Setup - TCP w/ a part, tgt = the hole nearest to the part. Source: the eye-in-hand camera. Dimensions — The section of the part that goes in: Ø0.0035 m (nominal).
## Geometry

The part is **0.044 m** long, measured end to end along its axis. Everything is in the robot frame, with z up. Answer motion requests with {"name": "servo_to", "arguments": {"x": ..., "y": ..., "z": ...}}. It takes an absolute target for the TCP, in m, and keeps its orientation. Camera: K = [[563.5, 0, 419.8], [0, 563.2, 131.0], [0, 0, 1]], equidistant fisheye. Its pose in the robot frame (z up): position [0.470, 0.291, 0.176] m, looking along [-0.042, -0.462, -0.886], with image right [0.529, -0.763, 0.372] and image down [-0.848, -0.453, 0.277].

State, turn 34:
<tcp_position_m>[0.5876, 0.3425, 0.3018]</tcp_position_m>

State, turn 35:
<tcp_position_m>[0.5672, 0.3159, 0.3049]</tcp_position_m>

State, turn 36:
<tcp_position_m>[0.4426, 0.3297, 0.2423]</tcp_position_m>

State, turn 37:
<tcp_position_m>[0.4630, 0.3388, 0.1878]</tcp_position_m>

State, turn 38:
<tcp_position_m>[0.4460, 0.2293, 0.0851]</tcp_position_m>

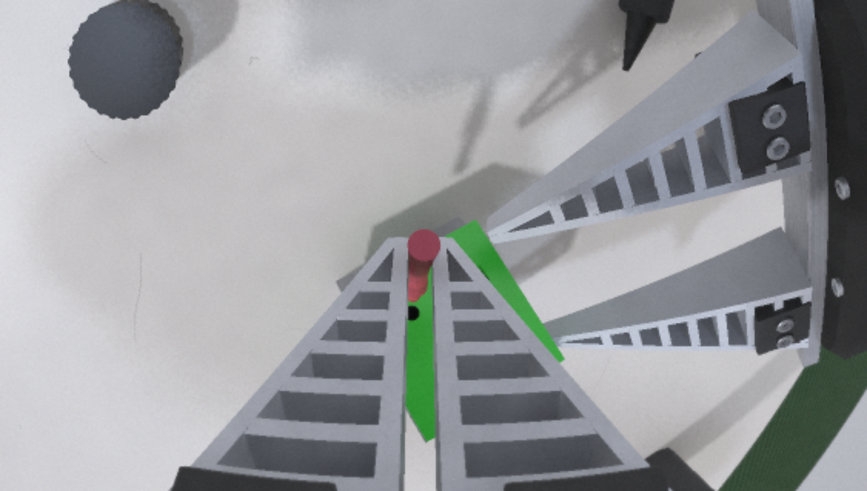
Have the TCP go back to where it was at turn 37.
{"name": "servo_to", "arguments": {"x": 0.4630, "y": 0.3388, "z": 0.1878}}
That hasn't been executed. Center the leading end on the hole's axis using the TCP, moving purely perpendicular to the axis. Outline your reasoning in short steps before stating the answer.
Now at [0.4460, 0.2293, 0.0851]
Move by [-0.0020, -0.0002, 0.0015]
x: 0.4460 - 0.0020 = 0.4440
y: 0.2293 - 0.0002 = 0.2291
z: 0.0851 + 0.0015 = 0.0866
Final answer: {"name": "servo_to", "arguments": {"x": 0.4440, "y": 0.2291, "z": 0.0866}}
